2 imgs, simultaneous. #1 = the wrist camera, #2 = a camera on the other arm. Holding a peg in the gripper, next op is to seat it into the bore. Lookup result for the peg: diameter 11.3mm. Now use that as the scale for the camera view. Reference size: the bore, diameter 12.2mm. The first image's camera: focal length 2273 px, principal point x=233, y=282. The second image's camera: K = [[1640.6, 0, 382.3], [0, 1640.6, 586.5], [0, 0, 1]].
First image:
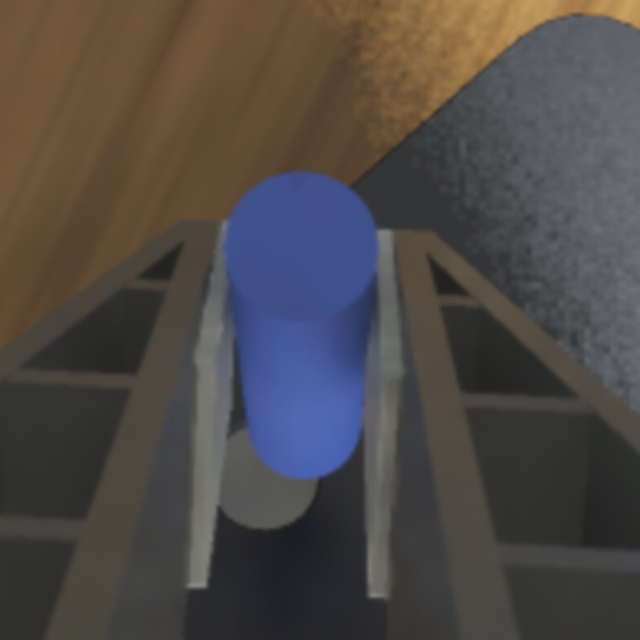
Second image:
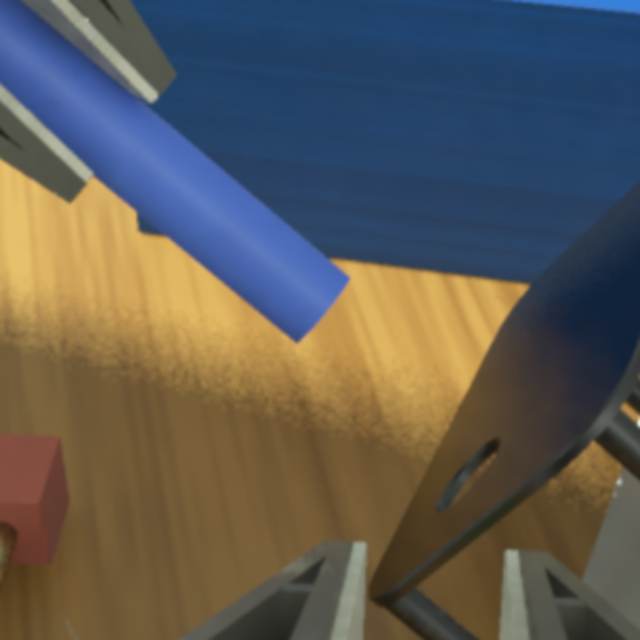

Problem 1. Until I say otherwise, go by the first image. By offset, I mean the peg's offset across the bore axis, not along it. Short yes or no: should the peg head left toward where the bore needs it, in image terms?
Yes
